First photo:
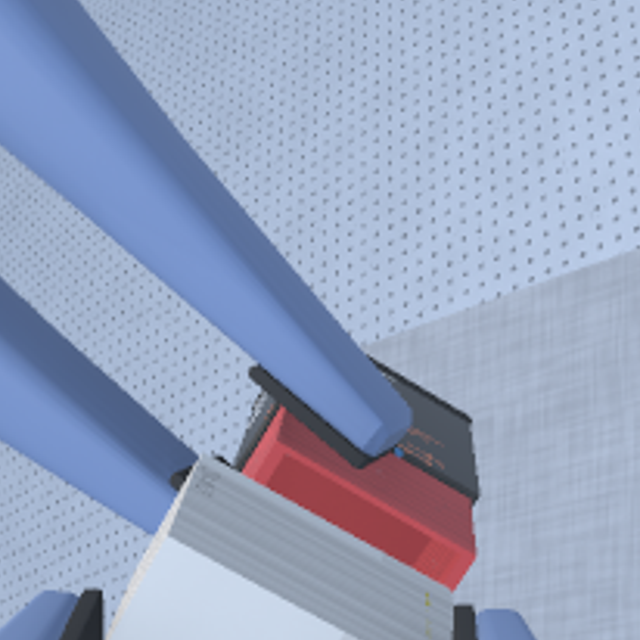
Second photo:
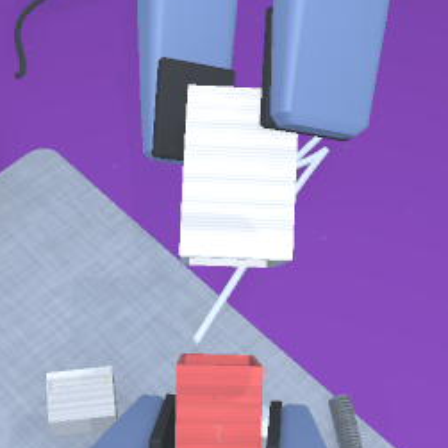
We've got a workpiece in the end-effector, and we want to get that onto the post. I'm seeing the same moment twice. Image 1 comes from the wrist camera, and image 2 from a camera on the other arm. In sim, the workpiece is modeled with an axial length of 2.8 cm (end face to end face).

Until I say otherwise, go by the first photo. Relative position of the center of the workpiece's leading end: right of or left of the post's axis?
left
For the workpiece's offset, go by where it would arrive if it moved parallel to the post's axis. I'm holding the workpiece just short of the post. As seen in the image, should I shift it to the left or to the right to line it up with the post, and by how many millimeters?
To the right, 6.4 mm
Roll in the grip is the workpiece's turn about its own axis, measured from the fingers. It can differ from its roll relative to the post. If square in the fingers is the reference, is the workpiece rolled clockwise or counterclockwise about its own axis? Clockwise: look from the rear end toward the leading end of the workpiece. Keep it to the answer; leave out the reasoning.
clockwise
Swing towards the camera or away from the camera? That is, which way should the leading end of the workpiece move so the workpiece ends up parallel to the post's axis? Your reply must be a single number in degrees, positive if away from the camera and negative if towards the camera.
0
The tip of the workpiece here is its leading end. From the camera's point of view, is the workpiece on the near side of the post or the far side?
The near side.
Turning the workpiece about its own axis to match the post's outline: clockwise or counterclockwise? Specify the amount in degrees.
clockwise, 1°
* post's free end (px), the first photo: [348, 544]
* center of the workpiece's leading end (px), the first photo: [291, 582]
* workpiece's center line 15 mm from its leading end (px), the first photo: [281, 634]
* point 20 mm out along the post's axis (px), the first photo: [342, 605]
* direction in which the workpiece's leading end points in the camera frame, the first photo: [-0.08, -0.33, 0.94]
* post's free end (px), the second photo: [218, 359]
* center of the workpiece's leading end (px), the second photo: [231, 263]
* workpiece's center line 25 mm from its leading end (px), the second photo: [237, 124]
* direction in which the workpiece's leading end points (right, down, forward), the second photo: [-0.03, 1.00, 0.05]
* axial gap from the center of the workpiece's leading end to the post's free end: 17.6 mm
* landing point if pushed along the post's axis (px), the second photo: [228, 362]
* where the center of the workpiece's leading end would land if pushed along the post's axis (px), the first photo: [300, 531]
